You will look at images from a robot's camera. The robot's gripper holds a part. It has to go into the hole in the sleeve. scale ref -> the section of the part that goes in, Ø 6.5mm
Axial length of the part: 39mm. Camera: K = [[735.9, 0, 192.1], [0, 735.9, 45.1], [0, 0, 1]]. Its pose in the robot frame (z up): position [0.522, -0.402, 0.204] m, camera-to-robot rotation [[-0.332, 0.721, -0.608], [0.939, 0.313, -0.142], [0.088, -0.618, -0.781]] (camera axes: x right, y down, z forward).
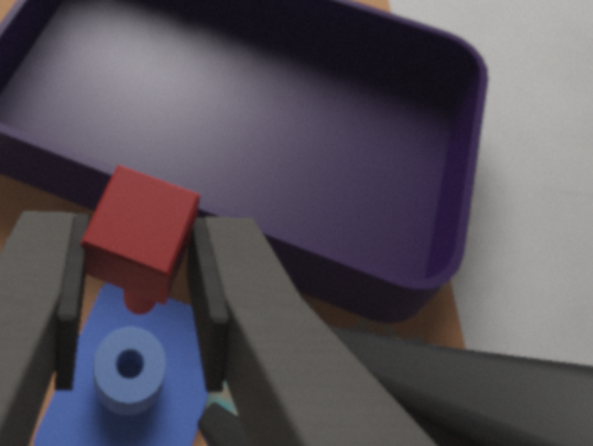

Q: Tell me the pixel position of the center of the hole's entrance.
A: [129, 364]
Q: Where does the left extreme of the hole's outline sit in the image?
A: [116, 363]
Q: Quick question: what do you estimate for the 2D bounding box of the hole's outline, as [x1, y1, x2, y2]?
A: [116, 349, 143, 379]
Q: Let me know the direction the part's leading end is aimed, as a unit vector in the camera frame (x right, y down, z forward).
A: [-0.06, 0.59, 0.81]
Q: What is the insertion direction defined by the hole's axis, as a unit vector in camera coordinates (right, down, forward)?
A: [-0.09, 0.62, 0.78]
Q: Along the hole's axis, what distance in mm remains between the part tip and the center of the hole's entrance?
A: Hard to tell when looking along the axis: probably 41 to 61 mm. A look from the side would settle it.
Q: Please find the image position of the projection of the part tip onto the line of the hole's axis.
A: [135, 295]
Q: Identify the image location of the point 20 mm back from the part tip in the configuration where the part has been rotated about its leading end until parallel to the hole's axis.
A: [144, 257]
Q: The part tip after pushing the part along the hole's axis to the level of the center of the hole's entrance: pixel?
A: [133, 366]
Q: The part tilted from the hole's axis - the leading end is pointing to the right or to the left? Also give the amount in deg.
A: 1 degree right
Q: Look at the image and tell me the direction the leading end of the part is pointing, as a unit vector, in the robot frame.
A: [-0.05, 0.01, -1.00]
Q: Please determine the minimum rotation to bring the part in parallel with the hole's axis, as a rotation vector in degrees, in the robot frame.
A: [-1, -3, 0]
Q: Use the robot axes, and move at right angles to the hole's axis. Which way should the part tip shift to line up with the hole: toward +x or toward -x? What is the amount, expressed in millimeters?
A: 0 mm
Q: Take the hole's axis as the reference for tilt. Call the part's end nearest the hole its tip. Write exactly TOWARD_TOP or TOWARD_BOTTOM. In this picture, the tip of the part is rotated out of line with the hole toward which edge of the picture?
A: TOWARD_TOP
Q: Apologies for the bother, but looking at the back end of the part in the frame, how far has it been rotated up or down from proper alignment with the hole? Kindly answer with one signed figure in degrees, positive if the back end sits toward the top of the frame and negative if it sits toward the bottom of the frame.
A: -2°
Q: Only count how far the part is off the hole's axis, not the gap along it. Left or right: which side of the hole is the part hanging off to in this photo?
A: right
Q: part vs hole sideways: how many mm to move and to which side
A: 1 mm, left
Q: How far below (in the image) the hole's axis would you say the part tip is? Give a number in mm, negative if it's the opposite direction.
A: +1
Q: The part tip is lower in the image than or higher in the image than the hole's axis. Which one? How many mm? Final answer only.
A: 1 mm lower
